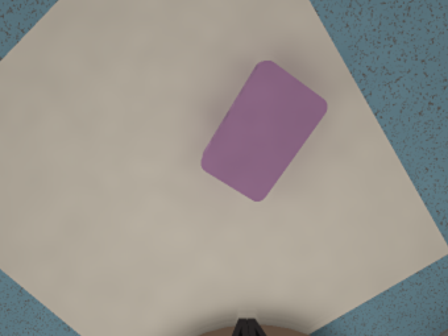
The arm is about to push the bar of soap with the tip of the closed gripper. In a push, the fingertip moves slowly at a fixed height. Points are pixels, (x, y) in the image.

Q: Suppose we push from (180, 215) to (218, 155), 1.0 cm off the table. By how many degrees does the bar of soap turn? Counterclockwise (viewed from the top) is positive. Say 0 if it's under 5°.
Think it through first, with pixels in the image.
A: In the image, it goes mostly up.
The center of mass is at (260, 133).
The push's line passes left of the center of mass.
Pushing up, left of the center of mass, turns it clockwise.
Answer: -10
